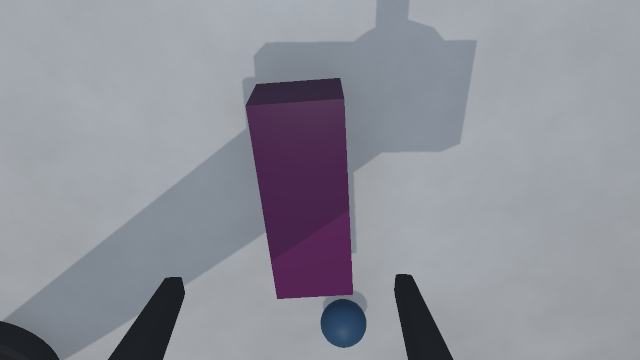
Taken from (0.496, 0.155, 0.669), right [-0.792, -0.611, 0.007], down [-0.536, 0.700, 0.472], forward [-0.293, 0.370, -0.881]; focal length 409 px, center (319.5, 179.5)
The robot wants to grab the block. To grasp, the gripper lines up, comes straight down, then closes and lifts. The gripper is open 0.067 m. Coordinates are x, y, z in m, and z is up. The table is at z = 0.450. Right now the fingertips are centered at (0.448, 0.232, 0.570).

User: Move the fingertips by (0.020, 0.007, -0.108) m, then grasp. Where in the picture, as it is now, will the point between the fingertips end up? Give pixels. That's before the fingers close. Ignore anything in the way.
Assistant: (263, 135)

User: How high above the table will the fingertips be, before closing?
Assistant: 0.011 m

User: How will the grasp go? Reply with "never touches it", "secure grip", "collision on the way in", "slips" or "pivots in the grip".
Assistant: collision on the way in
